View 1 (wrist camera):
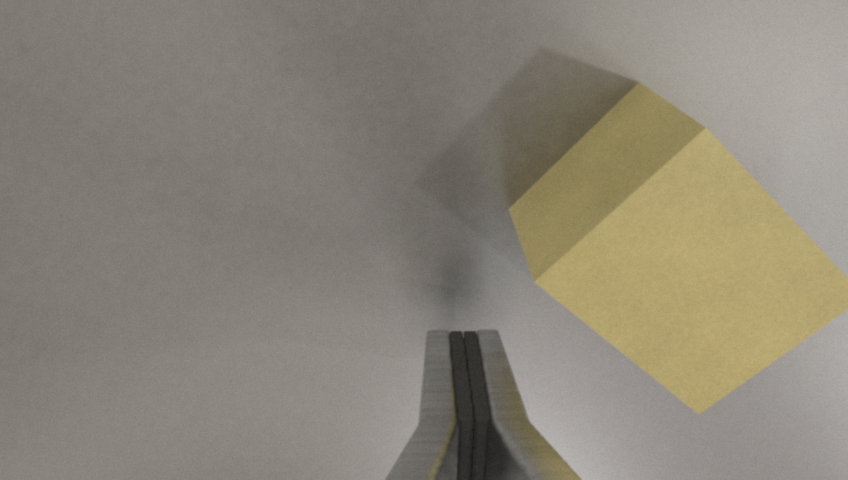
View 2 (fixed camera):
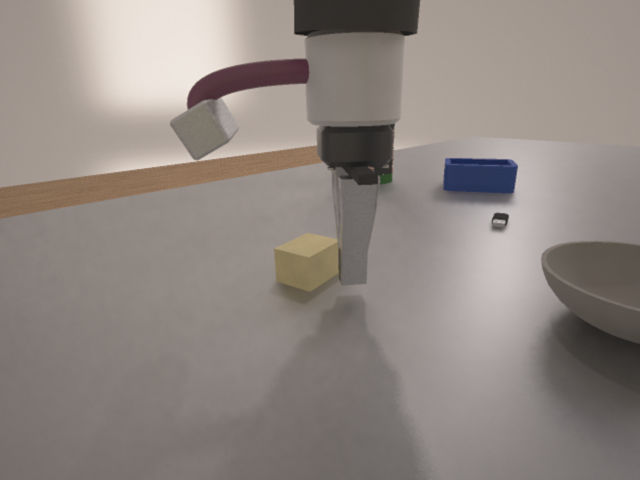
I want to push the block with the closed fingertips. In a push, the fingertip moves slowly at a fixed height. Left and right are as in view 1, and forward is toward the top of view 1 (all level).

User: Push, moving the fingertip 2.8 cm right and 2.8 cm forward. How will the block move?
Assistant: It slides, and turns clockwise by about 30° (seen from above).
